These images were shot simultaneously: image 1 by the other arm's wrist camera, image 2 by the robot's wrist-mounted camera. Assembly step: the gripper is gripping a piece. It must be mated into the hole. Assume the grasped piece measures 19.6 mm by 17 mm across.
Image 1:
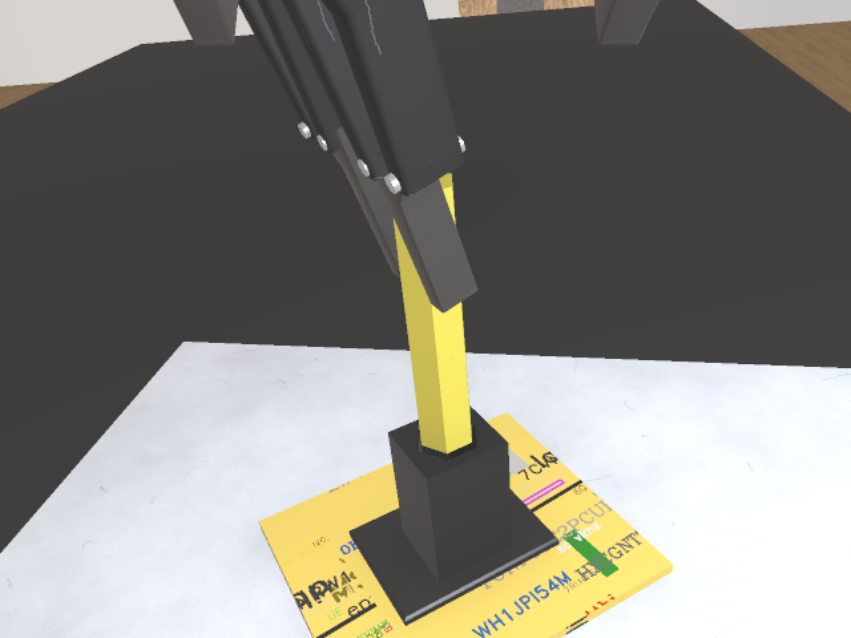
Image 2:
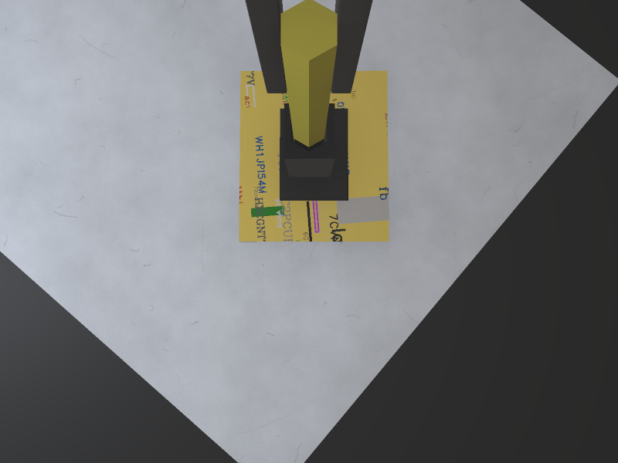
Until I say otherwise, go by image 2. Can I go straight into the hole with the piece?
Yes. It's lined up and straight, so slide it straight in.
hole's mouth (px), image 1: (446, 437)
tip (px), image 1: (446, 434)
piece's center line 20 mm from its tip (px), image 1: (442, 387)
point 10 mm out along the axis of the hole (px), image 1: (444, 414)
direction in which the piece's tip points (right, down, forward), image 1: [0.10, 0.85, 0.52]
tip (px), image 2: (309, 129)
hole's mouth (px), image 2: (309, 130)
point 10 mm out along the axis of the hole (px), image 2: (309, 124)
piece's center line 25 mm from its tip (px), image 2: (309, 112)
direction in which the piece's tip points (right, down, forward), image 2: [0.00, 0.05, 1.00]
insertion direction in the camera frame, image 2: [0.00, 0.05, 1.00]
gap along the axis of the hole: 2 mm
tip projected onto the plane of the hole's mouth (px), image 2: (309, 130)
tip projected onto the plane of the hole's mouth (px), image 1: (447, 437)
